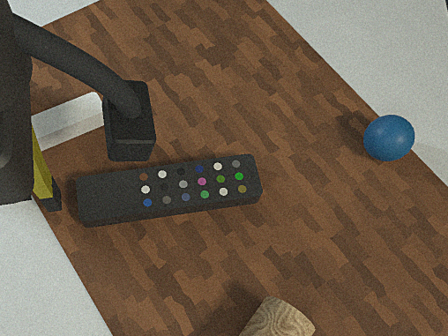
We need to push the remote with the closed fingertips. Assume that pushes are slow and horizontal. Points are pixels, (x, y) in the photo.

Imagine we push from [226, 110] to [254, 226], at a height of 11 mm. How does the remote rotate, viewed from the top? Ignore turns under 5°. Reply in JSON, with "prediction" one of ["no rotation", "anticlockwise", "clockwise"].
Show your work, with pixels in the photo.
In the photo, it goes mostly down.
The center of mass is at [169, 190].
The push's line passes right of the center of mass.
Pushing down, right of the center of mass, turns it clockwise.
Answer: {"prediction": "clockwise"}
